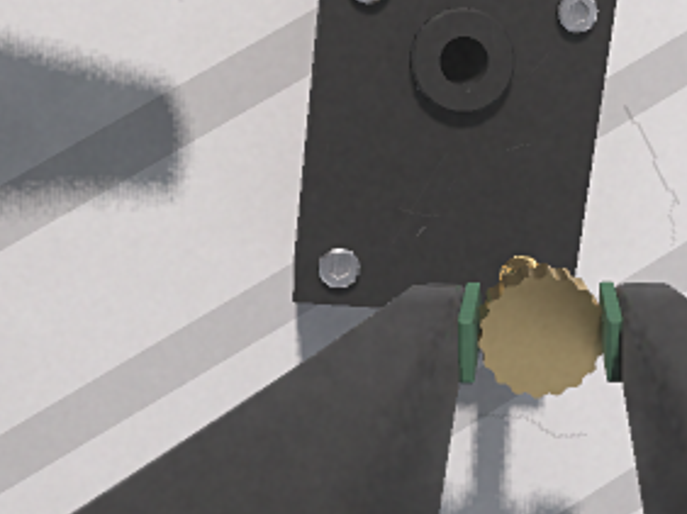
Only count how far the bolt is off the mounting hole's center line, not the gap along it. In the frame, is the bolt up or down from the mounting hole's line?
It's down from the line in the frame.

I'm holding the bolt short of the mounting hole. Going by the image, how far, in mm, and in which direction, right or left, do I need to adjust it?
7 mm, left

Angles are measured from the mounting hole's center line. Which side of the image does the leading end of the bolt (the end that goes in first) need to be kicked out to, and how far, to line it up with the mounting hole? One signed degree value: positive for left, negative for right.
7°
